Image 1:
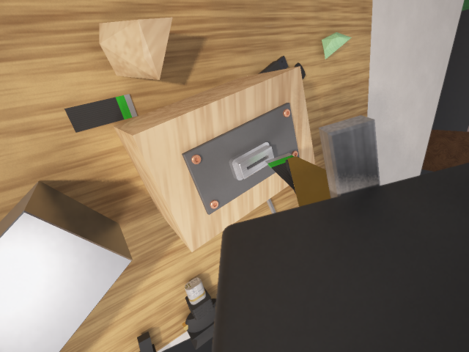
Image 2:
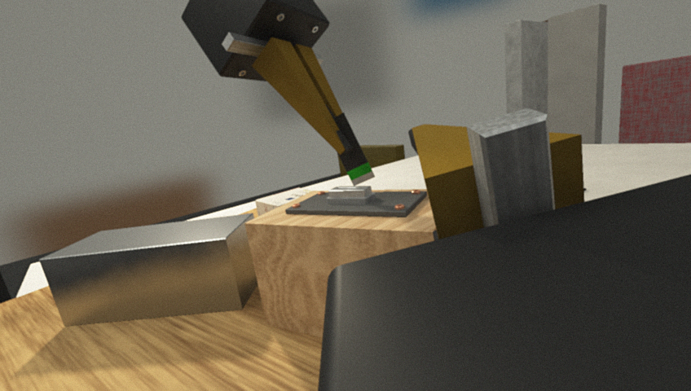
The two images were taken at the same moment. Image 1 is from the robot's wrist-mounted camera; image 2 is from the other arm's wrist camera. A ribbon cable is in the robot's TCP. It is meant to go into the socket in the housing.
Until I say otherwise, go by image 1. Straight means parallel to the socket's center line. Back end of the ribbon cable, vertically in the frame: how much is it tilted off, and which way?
14°, down

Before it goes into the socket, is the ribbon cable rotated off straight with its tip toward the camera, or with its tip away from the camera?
It's rotated with its tip away from the camera.

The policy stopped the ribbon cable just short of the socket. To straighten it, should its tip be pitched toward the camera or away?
Its tip should be pitched toward the camera.

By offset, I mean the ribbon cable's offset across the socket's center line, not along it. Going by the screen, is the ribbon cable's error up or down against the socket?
The error is up on the screen.

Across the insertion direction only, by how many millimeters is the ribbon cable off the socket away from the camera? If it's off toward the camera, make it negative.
+11 mm

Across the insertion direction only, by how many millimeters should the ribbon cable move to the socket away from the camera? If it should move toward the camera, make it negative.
-11 mm

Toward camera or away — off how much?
11 mm away from the camera.
